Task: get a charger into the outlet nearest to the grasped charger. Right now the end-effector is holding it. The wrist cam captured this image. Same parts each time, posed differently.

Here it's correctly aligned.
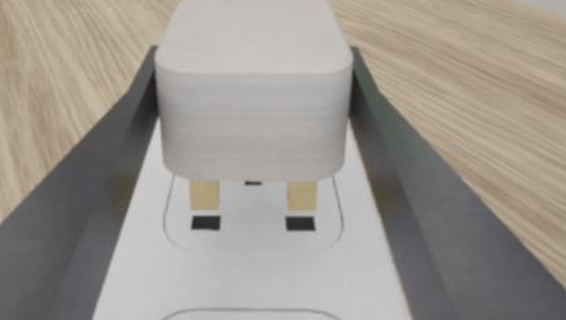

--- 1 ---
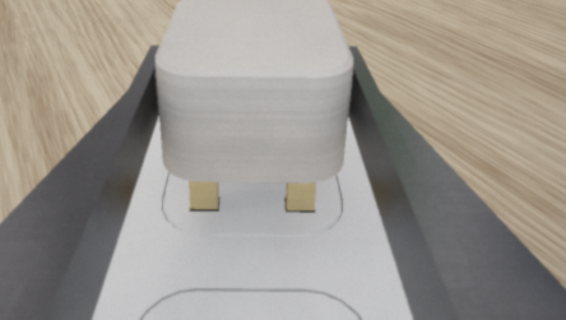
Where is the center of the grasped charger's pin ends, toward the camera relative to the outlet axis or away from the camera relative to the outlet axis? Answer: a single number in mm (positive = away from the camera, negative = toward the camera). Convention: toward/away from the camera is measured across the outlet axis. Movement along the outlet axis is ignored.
-0.3
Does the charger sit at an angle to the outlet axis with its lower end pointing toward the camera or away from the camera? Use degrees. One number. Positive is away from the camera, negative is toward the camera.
0
